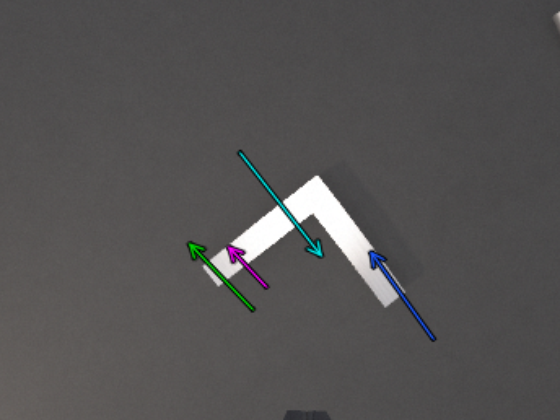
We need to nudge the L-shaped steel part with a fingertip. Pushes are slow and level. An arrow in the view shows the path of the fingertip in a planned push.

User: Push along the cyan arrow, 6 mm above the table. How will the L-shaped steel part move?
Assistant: It slides along with almost no turn.
